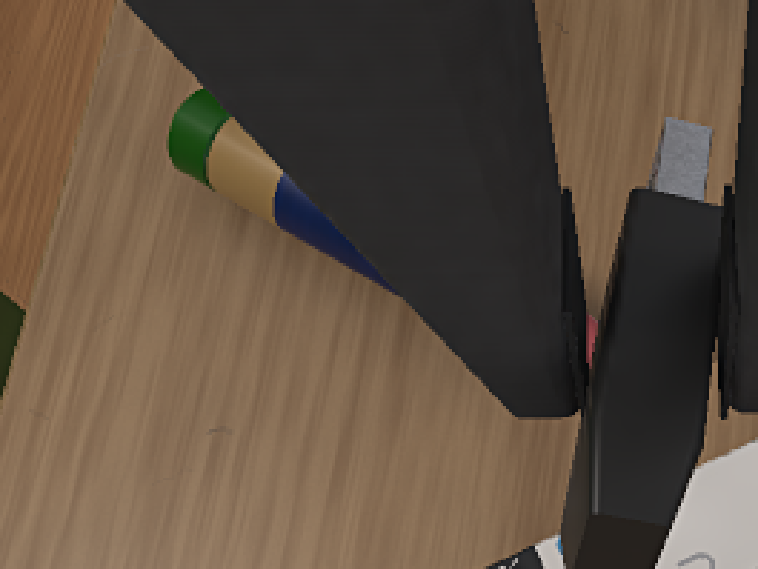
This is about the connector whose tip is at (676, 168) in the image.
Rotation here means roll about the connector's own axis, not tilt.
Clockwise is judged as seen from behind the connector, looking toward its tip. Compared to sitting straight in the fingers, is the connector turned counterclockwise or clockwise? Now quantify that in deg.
11.9 degrees clockwise
